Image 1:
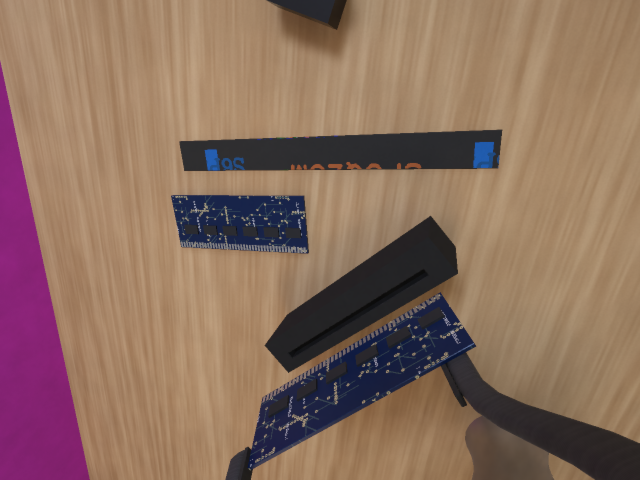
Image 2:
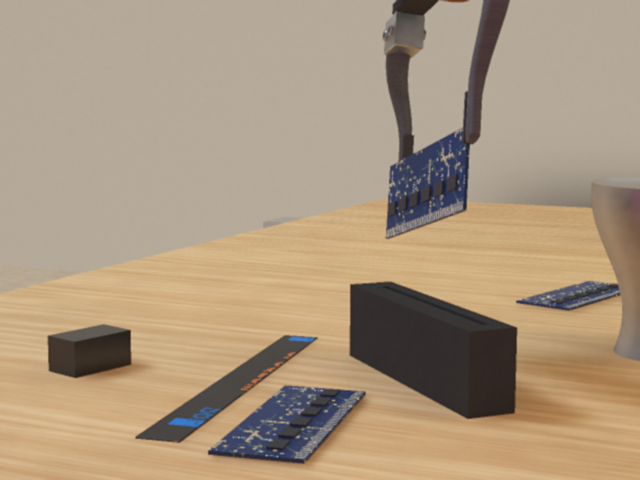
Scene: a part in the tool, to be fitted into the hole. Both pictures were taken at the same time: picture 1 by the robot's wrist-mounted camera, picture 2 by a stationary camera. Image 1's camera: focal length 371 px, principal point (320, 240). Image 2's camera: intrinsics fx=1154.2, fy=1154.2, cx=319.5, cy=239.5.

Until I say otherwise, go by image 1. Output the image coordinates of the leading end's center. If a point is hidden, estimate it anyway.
(347, 348)
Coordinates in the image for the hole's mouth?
(350, 318)
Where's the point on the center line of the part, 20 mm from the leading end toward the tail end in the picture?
(351, 380)
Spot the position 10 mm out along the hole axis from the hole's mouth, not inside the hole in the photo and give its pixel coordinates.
(346, 329)
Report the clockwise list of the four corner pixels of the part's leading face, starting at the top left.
(266, 394), (435, 294), (437, 297), (268, 397)
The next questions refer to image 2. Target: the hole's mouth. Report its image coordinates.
(432, 303)
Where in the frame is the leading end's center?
(422, 226)
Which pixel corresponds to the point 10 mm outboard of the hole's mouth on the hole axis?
(432, 280)
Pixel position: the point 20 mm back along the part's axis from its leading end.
(425, 180)
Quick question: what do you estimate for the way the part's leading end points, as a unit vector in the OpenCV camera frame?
[-0.07, 0.99, -0.15]
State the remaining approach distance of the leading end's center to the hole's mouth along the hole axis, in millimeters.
32.4 mm
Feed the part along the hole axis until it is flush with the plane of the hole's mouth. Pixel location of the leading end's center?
(421, 300)
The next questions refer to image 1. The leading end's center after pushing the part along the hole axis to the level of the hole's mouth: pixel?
(362, 309)
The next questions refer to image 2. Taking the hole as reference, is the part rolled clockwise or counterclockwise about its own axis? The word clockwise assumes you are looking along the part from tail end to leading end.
clockwise
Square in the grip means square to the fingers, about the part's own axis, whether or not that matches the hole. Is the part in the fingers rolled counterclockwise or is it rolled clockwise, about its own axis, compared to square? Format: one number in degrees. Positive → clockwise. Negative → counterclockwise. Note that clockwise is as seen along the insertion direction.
-3
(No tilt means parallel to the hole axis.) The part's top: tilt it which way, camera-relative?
Toward the camera.
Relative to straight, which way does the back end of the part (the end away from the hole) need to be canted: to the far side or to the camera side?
Camera side
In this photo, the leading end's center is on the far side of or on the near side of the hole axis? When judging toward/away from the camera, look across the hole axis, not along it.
far side
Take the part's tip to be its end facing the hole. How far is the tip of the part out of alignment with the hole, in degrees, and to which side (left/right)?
2 degrees, left
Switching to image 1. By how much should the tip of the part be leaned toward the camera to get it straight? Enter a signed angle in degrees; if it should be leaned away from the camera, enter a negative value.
7°
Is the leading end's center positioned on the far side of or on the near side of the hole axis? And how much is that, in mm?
7.5 mm to the near side
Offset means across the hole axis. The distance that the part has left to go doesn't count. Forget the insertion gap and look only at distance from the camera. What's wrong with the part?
Too close to the camera.
